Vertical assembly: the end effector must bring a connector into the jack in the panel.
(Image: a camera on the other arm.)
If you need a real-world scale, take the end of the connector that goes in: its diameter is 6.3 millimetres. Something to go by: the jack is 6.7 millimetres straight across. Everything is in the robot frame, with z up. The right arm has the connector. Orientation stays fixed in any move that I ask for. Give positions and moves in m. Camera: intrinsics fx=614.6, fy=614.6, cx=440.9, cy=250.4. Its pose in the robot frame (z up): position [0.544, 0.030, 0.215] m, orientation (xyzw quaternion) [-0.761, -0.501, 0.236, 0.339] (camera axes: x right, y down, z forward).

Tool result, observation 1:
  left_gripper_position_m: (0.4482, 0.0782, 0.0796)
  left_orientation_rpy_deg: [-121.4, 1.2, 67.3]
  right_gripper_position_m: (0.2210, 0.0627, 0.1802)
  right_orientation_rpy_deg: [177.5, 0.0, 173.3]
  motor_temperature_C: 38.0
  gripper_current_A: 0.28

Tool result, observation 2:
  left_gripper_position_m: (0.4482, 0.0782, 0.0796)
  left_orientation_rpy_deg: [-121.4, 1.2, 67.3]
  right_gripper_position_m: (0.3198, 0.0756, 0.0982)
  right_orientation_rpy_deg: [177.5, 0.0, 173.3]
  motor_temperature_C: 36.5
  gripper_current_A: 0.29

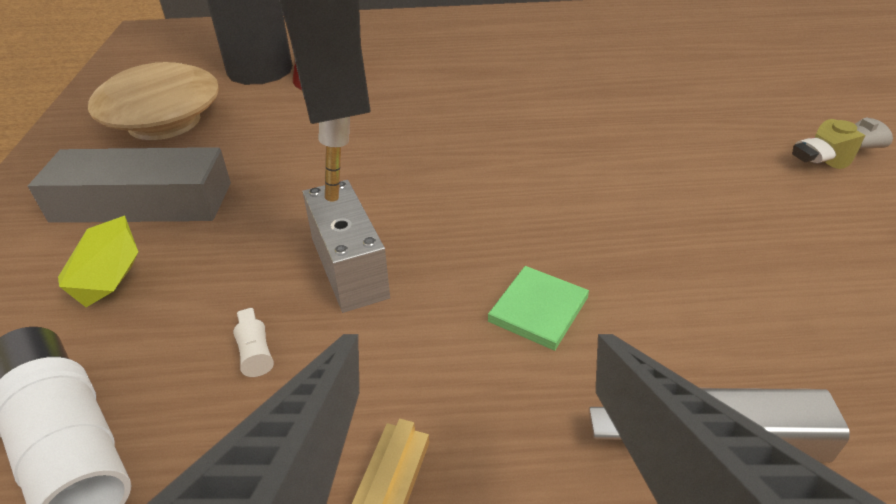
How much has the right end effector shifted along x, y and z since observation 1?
(0.0988, 0.0129, -0.0820)
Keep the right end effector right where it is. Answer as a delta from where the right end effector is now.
(0.0000, 0.0000, 0.0000)
